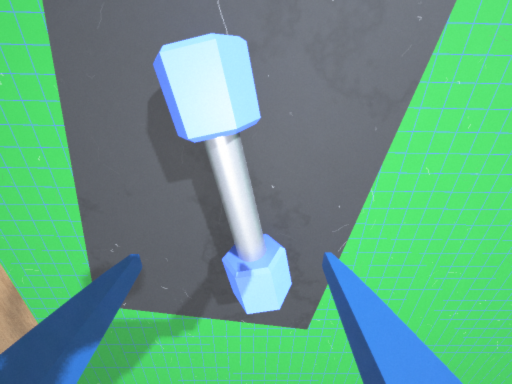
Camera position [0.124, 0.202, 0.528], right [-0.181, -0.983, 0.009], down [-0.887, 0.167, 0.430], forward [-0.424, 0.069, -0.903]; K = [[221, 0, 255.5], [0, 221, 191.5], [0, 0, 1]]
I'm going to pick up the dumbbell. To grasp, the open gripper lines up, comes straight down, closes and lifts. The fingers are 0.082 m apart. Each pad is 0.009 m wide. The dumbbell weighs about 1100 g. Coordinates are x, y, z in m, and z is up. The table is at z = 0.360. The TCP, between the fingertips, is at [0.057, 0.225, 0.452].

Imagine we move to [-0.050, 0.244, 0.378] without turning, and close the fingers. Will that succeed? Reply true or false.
false

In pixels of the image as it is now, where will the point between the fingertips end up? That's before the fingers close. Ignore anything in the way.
[245, 292]

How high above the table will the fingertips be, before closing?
0.018 m

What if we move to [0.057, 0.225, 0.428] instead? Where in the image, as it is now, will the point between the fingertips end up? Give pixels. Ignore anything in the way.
[236, 228]

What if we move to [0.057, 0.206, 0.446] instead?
[273, 245]
